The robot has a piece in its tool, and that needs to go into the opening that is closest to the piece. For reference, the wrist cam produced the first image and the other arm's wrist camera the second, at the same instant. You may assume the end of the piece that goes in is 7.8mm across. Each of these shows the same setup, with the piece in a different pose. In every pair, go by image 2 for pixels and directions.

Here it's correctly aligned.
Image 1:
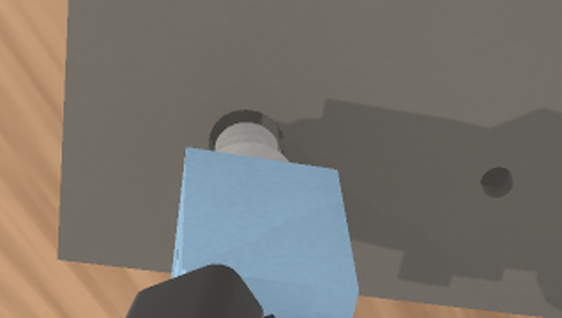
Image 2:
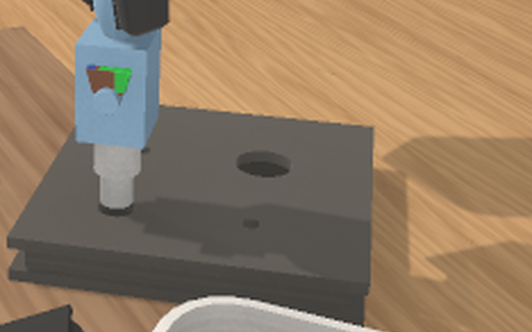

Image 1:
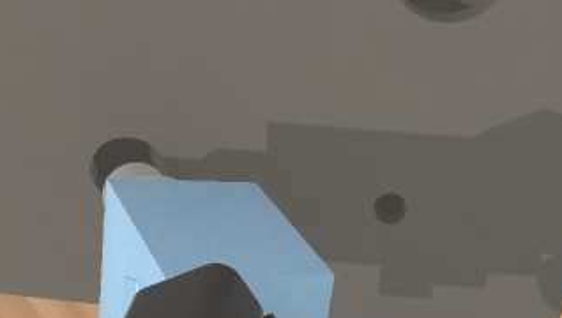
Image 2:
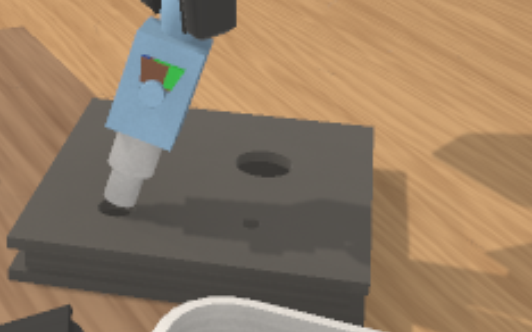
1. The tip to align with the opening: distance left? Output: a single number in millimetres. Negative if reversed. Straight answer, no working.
0.6

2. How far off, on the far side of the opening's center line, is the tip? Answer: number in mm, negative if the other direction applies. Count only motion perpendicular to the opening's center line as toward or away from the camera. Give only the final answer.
-1.3

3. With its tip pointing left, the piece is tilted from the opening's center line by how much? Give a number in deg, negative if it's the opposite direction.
17
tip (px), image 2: (119, 199)
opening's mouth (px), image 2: (116, 207)

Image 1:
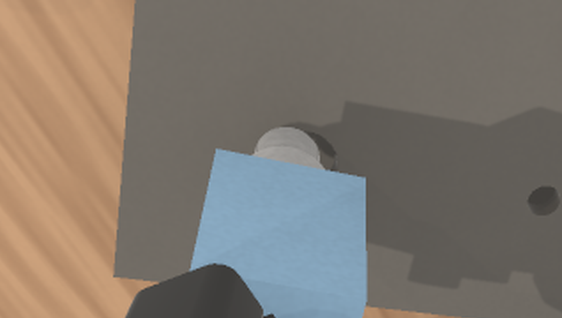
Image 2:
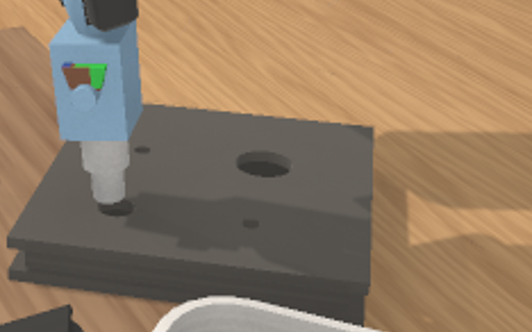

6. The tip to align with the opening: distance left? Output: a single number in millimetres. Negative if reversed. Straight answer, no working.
-1.7

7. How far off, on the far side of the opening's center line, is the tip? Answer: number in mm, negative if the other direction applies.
2.3

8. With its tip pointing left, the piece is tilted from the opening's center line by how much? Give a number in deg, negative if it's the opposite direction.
-6
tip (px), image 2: (109, 196)
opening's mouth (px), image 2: (116, 207)

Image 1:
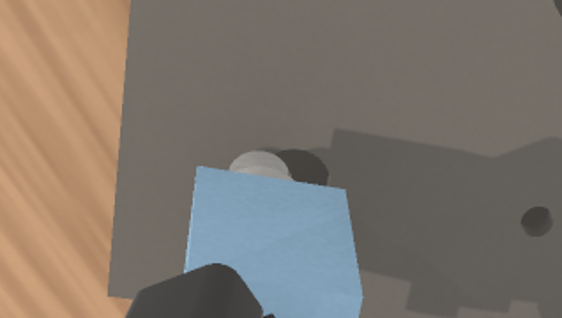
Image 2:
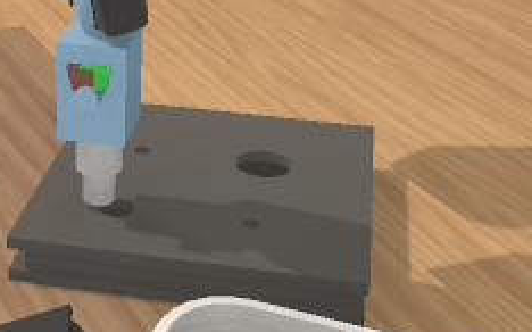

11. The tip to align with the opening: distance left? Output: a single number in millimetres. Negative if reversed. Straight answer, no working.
-4.3

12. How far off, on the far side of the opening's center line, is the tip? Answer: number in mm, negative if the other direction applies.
1.4

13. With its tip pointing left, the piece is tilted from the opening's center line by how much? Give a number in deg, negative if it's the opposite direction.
0
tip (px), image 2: (98, 198)
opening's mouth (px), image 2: (116, 207)

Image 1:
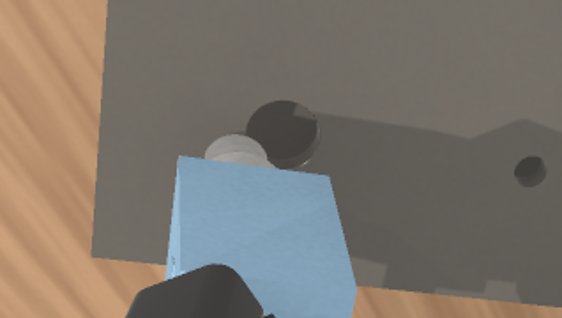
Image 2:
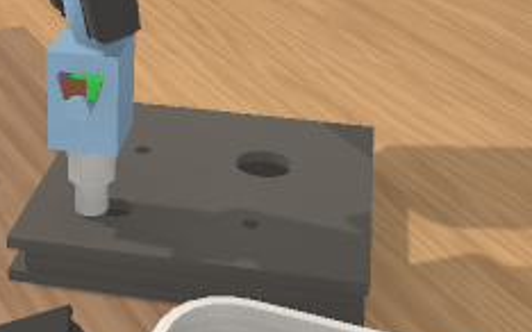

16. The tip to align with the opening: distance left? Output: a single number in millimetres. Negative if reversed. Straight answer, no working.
-6.0

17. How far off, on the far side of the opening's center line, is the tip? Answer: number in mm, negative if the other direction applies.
-2.6

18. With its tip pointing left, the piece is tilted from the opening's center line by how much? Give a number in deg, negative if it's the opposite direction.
0
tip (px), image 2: (91, 208)
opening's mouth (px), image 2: (116, 207)
